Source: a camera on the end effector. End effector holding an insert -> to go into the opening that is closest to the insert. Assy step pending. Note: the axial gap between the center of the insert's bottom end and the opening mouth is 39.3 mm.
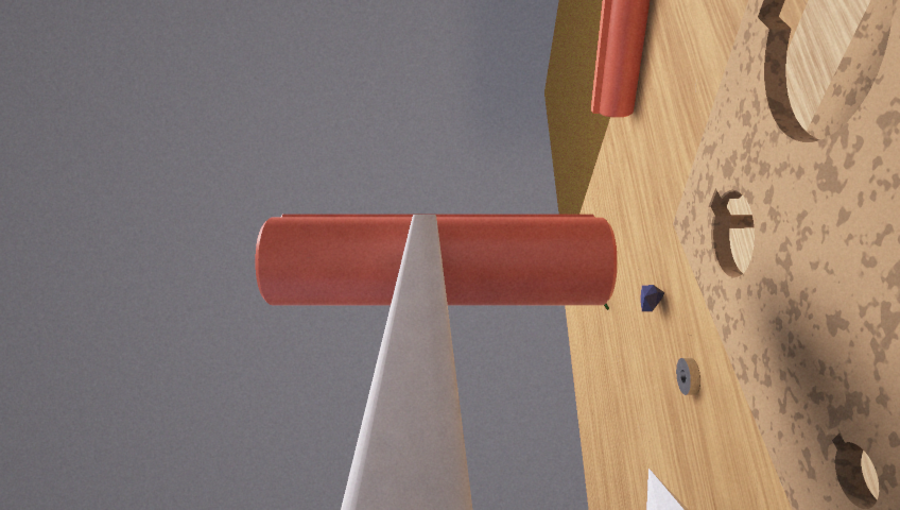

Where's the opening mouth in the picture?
x=731, y=234
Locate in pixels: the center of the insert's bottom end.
x=605, y=261
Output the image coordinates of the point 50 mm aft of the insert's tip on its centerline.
x=431, y=261
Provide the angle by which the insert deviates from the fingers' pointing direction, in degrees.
90 degrees
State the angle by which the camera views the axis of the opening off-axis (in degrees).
64 degrees
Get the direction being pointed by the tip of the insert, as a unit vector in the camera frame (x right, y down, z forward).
[1.00, 0.00, 0.00]
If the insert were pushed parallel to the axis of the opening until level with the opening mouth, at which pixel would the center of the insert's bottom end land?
x=743, y=258
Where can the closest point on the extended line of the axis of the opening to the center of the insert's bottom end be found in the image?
x=598, y=237
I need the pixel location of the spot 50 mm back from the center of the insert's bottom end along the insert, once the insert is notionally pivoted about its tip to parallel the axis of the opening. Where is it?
x=432, y=265
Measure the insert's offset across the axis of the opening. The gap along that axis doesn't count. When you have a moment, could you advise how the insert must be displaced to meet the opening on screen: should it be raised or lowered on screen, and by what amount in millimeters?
Raised, 7.0 mm
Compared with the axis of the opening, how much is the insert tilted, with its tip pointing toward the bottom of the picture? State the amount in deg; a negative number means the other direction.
1
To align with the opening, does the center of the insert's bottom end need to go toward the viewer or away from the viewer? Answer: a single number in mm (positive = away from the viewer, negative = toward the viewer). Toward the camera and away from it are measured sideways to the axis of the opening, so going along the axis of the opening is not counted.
7.0
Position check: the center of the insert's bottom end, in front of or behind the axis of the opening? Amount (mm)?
in front, 7.0 mm
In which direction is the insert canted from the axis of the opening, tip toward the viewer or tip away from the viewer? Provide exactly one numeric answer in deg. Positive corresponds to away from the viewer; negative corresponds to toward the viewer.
1
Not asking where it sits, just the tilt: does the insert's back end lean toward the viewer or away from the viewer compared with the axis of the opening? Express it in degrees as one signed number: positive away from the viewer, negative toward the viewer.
-1
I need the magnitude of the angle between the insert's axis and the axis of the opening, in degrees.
2 degrees
